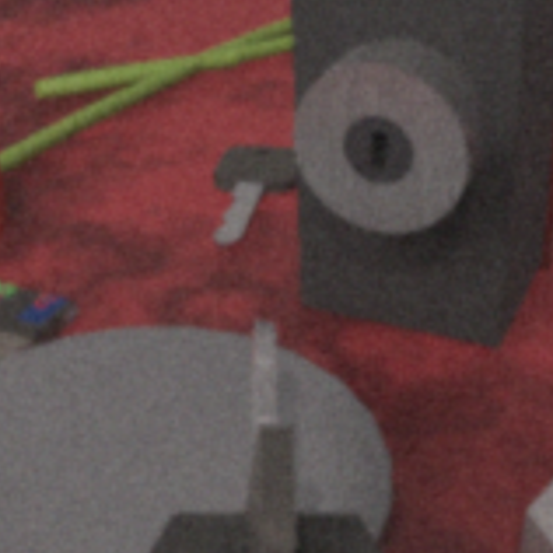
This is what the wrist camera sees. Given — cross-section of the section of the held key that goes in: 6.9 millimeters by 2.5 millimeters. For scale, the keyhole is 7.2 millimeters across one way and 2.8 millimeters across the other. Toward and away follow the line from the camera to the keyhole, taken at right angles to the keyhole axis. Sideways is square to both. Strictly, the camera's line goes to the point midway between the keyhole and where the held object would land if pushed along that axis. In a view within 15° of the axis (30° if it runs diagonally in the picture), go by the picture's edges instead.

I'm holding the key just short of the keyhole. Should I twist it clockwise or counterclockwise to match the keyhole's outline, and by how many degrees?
Counterclockwise, 10 degrees.
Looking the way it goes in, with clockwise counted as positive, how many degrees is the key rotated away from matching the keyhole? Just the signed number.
+10
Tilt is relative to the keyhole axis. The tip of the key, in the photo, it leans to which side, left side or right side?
left
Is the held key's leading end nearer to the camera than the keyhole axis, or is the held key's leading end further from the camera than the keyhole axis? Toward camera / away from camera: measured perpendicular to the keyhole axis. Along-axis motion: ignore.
Further
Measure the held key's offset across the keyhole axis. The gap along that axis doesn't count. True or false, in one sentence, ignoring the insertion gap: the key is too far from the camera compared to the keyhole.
True, it is too far from the camera.
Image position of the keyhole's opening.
[378, 150]
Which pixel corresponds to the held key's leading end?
[263, 326]
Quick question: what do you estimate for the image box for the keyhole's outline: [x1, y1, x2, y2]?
[370, 130, 386, 170]
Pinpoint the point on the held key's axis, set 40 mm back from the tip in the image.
[265, 528]
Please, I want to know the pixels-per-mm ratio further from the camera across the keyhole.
5.0
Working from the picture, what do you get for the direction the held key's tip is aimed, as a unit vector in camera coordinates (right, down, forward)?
[0.00, -0.68, 0.73]
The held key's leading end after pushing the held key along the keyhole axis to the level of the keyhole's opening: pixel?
[376, 190]
